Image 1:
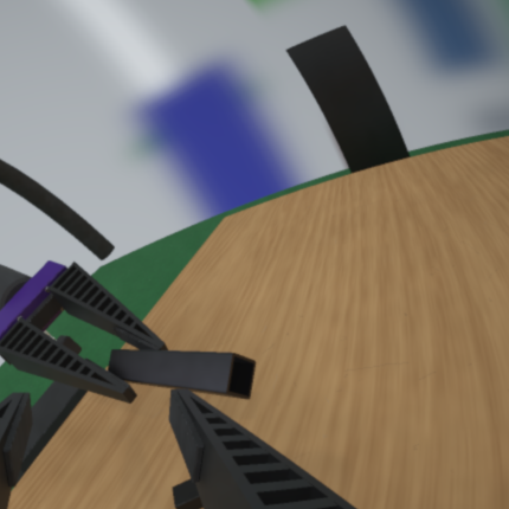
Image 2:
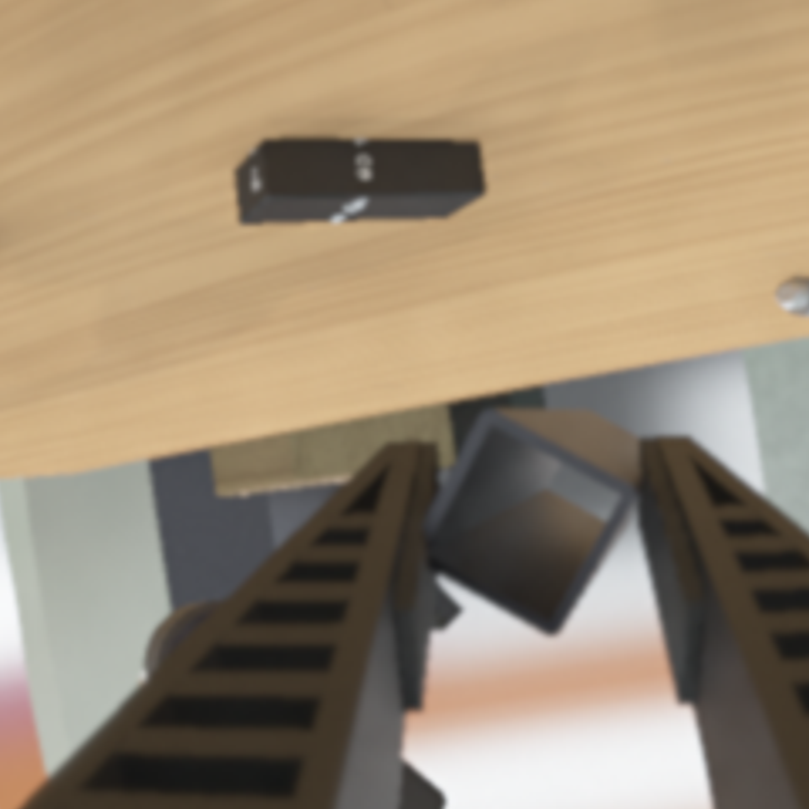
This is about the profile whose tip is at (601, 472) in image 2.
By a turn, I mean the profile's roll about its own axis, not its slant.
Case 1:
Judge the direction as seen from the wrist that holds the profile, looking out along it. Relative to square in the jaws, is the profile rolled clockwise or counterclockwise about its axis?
Clockwise

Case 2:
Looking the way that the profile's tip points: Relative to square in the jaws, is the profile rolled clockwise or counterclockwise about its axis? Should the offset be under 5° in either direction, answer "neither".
Clockwise

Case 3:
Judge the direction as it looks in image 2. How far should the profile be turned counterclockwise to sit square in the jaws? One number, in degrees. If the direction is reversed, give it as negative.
29

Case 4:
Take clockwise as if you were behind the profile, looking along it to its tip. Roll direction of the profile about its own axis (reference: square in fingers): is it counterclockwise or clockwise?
Clockwise
